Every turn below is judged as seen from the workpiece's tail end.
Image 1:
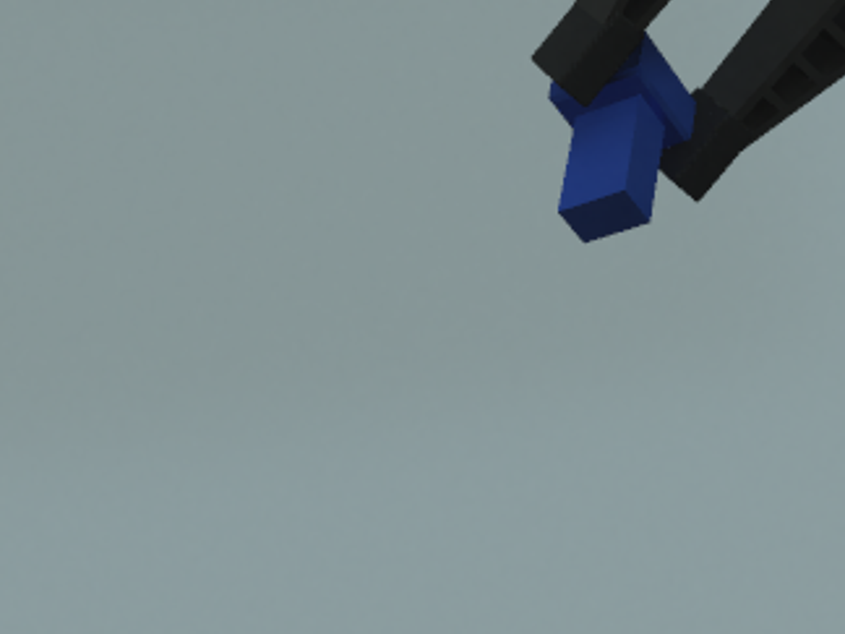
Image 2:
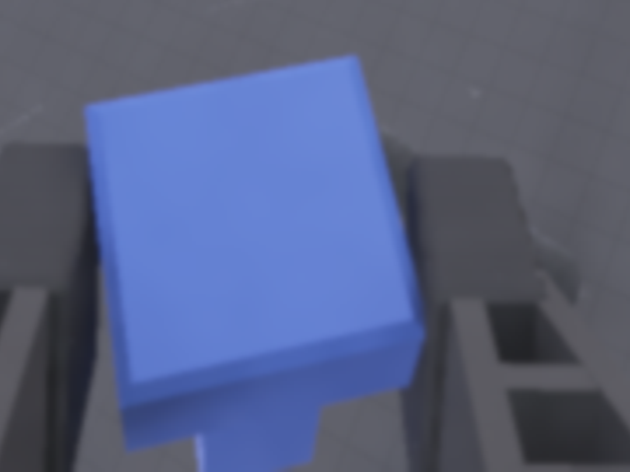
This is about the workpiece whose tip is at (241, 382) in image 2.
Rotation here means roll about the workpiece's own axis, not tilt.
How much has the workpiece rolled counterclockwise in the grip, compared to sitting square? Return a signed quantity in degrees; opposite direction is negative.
13.4
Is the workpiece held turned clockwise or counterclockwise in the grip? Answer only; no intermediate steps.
Counterclockwise
